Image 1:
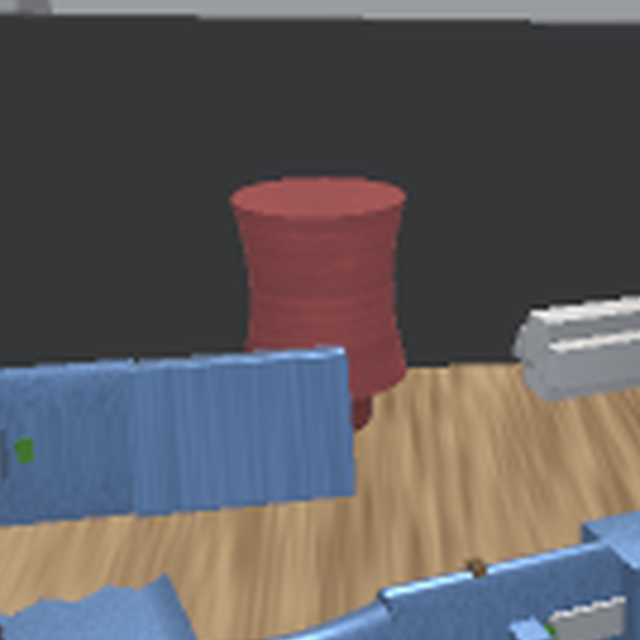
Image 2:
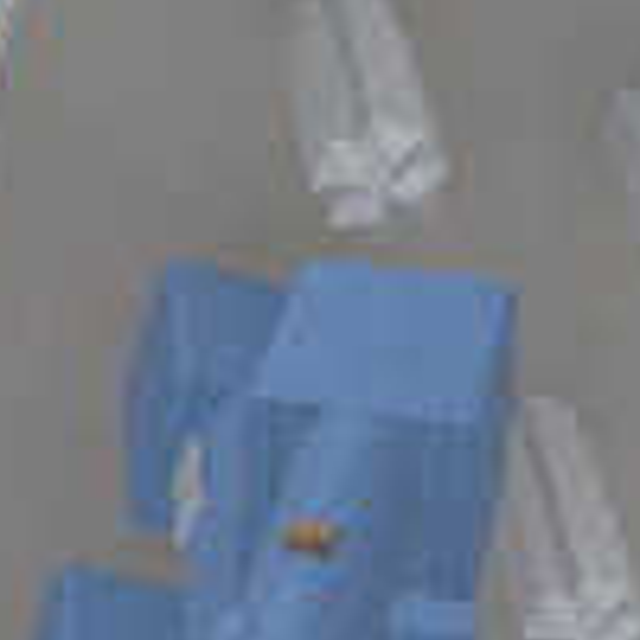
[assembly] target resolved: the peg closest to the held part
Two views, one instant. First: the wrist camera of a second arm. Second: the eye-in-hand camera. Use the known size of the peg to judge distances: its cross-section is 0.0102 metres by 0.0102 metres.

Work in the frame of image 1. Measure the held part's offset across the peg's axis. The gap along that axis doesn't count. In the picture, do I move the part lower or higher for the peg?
Move it higher in the picture.

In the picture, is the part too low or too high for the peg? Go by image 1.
It's too low in the picture.

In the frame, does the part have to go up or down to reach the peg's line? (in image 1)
It has to go up in the frame.

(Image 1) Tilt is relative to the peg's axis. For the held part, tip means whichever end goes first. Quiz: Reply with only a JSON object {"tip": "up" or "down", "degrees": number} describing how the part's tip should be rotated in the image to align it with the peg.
{"tip": "up", "degrees": 4.0}

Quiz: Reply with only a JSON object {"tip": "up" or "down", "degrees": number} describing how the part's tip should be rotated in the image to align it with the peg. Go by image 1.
{"tip": "up", "degrees": 4.0}

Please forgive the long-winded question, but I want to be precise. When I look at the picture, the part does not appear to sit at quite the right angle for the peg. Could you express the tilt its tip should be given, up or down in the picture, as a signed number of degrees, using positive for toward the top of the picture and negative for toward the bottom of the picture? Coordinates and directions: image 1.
+4.0°

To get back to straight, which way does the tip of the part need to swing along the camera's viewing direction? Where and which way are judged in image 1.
Away from the camera

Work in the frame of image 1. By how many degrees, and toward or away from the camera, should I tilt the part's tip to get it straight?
15.0 degrees, away from the camera.

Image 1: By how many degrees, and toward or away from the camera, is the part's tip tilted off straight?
15.0 degrees, toward the camera.

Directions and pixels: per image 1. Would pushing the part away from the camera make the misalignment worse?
Yes

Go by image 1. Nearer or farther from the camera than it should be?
farther

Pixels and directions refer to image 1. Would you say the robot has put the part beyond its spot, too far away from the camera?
Yes
